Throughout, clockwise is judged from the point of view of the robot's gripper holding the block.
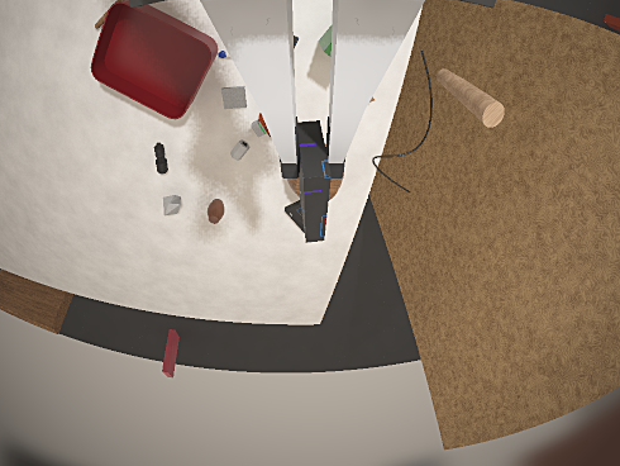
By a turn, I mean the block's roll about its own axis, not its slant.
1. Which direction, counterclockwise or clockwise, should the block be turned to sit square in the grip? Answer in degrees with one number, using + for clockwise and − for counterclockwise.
8
